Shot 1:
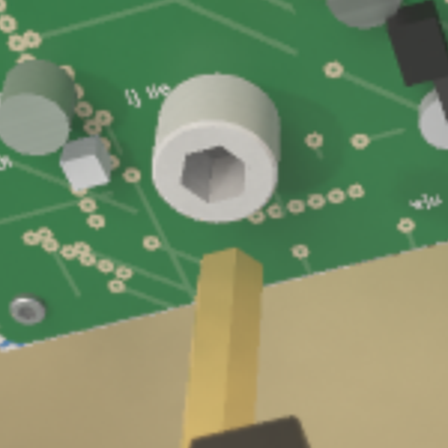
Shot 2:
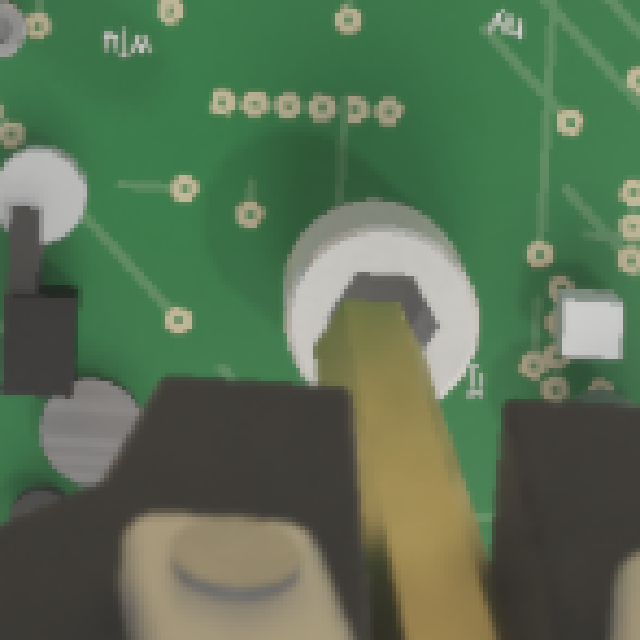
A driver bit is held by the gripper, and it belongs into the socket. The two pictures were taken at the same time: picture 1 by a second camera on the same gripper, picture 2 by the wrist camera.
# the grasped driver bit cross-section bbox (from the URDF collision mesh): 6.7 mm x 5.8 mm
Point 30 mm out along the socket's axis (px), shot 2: x=417, y=463
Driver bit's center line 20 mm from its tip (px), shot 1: x=218, y=419
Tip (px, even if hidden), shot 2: x=368, y=347
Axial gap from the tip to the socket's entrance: 14 mm
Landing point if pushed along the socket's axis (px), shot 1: x=237, y=184
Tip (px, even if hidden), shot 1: x=230, y=271

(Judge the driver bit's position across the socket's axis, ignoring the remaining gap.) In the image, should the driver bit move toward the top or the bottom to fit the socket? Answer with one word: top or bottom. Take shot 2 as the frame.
bottom

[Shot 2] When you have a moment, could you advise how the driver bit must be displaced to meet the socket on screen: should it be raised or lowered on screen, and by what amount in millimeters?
Lowered, 2 mm
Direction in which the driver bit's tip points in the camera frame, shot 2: [0.09, -0.04, 1.00]
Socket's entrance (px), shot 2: x=382, y=322
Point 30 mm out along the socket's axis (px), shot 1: x=194, y=377

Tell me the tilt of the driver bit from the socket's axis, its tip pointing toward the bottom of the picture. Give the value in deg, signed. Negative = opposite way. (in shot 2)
0
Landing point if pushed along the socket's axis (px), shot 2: x=356, y=293
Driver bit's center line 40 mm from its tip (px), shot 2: x=420, y=593
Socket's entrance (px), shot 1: x=214, y=175
